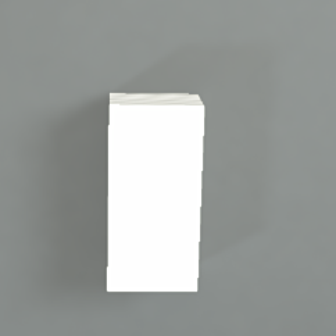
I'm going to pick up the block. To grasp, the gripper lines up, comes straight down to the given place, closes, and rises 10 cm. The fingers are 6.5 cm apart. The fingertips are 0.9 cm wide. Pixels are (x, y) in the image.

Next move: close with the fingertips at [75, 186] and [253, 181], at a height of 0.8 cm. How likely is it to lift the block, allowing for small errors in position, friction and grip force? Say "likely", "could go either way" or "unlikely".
likely
